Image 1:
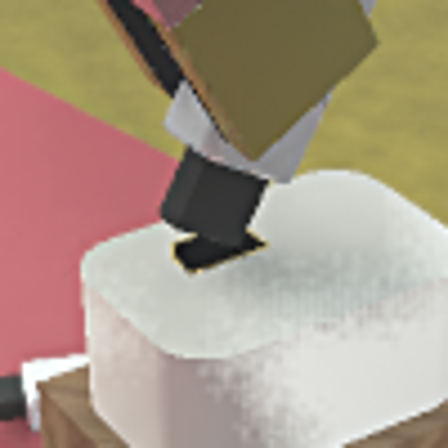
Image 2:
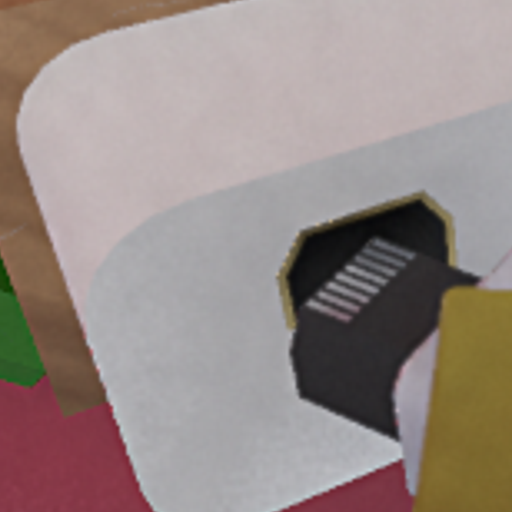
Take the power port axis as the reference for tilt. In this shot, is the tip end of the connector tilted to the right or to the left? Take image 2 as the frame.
It's tilted to the left.
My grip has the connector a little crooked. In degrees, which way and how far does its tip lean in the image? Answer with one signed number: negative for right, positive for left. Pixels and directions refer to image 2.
30.8°
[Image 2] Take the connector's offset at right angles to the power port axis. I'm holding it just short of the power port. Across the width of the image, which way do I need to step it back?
To the right.
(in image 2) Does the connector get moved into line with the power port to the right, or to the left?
right
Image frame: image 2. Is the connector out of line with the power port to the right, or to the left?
left
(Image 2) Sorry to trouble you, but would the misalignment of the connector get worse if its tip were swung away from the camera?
No
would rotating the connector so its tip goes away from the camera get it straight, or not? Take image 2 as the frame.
yes
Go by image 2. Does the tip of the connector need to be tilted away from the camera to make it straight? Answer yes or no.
yes
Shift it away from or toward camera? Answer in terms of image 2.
Away
